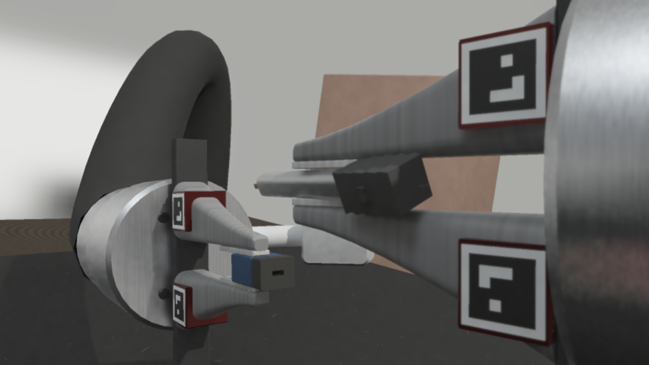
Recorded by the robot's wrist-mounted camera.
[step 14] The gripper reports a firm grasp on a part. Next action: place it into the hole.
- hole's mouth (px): [278, 273]
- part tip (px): [259, 183]
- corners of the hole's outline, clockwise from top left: [272, 271], [283, 269], [283, 275], [272, 276]
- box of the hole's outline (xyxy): [272, 269, 283, 276]
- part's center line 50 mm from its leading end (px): [363, 184]
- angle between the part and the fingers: 13 deg
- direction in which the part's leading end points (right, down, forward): [-0.59, 0.00, 0.81]
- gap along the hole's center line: 5.2 mm
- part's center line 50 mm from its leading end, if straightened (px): [360, 176]
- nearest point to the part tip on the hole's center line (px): [286, 275]

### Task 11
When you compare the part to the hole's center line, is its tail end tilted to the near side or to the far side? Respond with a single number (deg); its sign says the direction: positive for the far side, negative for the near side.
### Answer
1

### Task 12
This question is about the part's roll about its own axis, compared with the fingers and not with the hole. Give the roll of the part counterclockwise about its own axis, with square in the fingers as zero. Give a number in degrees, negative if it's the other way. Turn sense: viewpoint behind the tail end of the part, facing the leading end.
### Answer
23

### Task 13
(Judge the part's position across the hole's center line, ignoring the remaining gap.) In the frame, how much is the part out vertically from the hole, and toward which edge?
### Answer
27.8 mm, toward the top edge

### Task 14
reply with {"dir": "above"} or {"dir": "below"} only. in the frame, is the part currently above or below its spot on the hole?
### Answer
{"dir": "above"}

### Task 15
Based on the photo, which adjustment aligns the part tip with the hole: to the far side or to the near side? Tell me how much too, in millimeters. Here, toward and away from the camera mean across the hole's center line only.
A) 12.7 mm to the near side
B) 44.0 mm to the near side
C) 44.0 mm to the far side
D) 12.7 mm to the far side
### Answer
D

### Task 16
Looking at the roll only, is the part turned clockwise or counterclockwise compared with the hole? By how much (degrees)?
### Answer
counterclockwise, 23 deg

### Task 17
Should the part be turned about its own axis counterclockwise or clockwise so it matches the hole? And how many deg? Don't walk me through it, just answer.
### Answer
clockwise, 23 deg

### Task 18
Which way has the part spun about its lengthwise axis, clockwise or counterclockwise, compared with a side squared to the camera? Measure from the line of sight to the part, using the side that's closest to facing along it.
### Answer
counterclockwise
